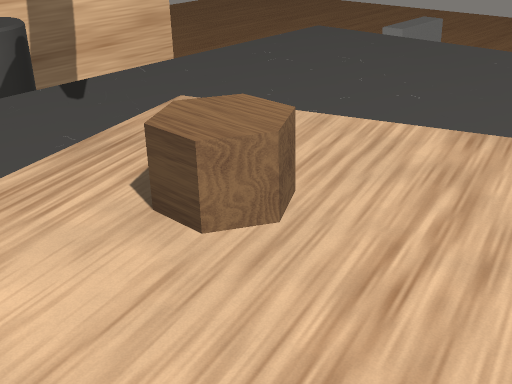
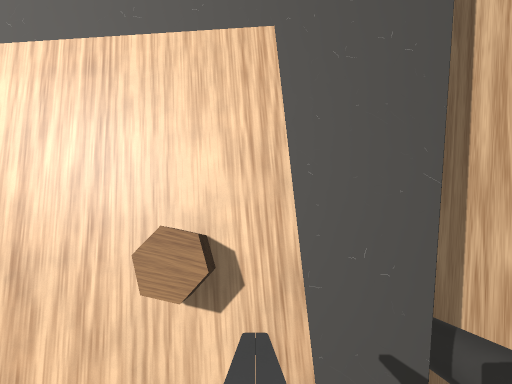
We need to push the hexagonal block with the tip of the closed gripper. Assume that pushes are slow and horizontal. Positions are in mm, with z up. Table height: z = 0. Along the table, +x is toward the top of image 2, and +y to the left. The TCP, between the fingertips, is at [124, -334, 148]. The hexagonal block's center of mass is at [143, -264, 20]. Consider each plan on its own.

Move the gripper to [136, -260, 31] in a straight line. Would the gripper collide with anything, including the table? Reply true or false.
true

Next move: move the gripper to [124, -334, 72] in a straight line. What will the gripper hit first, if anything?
Nothing

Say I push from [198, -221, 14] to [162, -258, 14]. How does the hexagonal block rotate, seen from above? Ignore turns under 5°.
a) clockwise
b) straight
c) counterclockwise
a

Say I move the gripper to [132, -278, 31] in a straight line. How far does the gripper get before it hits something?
About 121 mm

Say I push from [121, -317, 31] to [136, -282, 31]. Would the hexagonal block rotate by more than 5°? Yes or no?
No

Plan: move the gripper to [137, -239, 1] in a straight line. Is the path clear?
No.
